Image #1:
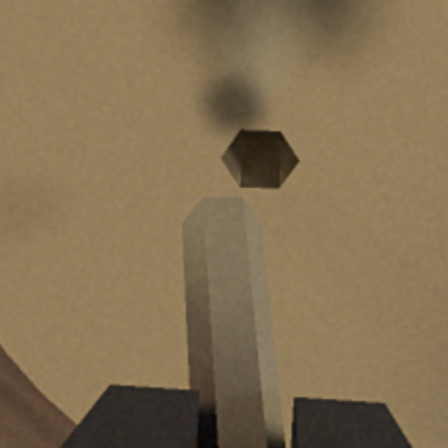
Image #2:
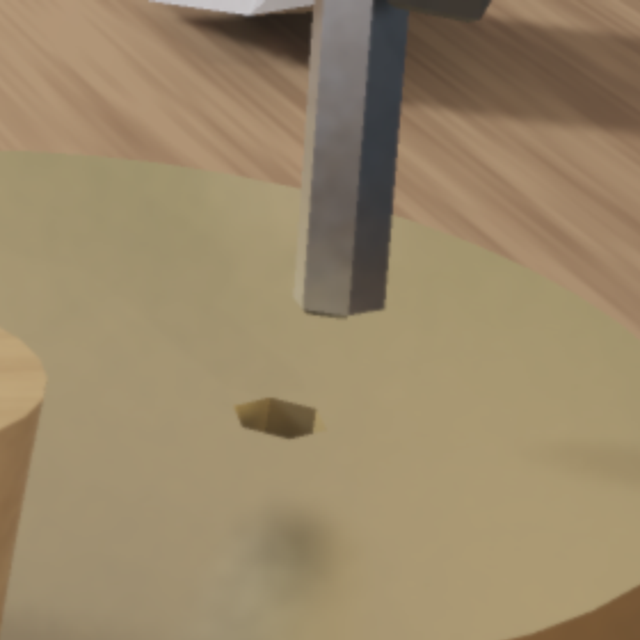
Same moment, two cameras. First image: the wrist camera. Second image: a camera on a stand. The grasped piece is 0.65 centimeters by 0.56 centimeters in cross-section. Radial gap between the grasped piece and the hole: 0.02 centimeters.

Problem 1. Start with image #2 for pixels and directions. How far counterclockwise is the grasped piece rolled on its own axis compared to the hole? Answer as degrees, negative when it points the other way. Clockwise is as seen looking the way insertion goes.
-2

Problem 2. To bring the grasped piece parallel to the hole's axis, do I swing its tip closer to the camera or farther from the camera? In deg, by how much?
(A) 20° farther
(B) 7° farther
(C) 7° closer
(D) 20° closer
B

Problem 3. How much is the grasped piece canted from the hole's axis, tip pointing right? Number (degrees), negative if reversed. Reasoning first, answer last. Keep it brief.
Tip at (338,308)
20 mm back along its center line: (360,11)
If it were straight, that would be at (385,22)
The difference has a component of 25.8 px left
At about 15.55 px/mm, that's 25.8 / 15.55 = 1.7 mm
Its tail end leans asin(1.7 / 20) = 5° that way, so its tip points right
Answer: 5

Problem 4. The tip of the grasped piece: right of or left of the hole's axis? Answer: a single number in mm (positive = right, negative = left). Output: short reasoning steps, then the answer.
Tip at (338,308), hole at (279,418)
Gap along the axis ≈ 8.9 mm
Pushed straight in, it lands at (319,426)
Its miss has a component of 40.4 px right
Scale that way ≈ 14.52 px/mm
Offset = 40.4 / 14.52 = 2.8 mm
Answer: 2.8
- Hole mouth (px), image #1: (260,159)
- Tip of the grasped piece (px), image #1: (221,220)
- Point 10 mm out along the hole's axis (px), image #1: (255,228)
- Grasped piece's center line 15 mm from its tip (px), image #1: (231,356)
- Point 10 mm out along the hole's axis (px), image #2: (300,284)
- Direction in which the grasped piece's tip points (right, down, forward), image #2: [-0.01, 0.93, 0.37]
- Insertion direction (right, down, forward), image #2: [-0.07, 0.86, 0.50]
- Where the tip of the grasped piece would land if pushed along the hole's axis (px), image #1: (227,160)
